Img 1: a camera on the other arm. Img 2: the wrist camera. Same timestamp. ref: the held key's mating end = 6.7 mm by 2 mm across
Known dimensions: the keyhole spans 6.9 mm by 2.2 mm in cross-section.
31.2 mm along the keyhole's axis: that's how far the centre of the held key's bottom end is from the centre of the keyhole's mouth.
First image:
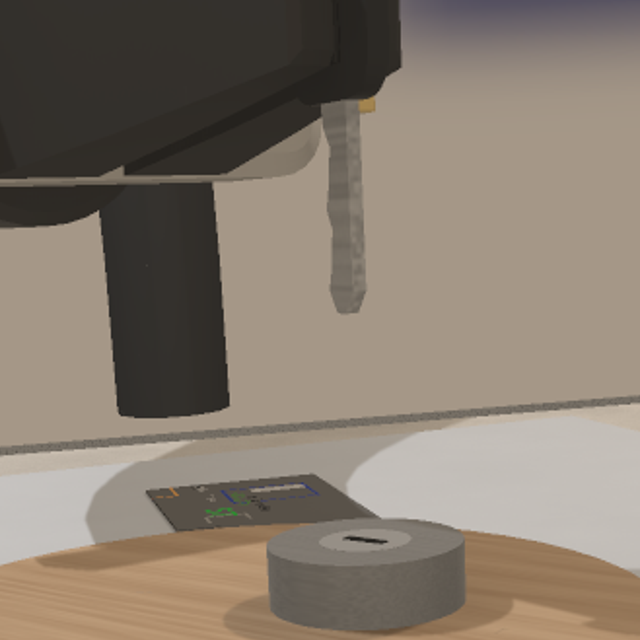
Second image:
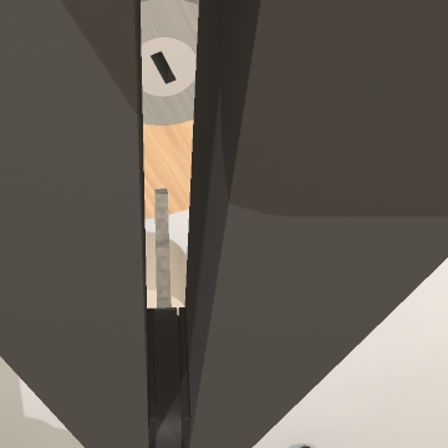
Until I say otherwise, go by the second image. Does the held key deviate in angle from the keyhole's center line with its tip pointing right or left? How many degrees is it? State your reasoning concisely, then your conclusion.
Tip at (161, 193)
30 mm back along its center line: (165, 350)
If it were straight, that would be at (164, 351)
The difference has a component of 0.7 px right
At about 6.98 px/mm, that's 0.7 / 6.98 = 0.1 mm
Its tail end leans asin(0.1 / 30) = 0° that way
=> 0°
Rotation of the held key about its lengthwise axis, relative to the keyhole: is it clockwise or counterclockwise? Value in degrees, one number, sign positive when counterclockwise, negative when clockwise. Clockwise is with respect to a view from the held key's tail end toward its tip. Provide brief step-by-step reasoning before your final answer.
Across its tip, its midline runs from (154, 193) to (167, 193)
Matched to the keyhole, that would run from (155, 195) to (166, 191)
So it's rolled about 25° clockwise
=> -25
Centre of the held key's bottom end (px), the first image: (348, 313)
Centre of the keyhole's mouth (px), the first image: (365, 540)
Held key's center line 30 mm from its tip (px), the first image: (338, 79)
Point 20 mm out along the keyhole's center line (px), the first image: (359, 396)
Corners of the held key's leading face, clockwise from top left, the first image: (337, 313), (351, 312), (358, 312), (345, 314)
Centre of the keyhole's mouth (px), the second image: (163, 67)
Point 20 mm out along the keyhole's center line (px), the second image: (165, 145)
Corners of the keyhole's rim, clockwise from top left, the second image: (150, 55), (161, 50), (176, 79), (165, 84)
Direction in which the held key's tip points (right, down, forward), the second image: [0.00, -0.88, 0.48]
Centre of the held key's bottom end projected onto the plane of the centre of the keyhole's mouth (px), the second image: (158, 66)
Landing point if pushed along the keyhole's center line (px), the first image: (357, 540)
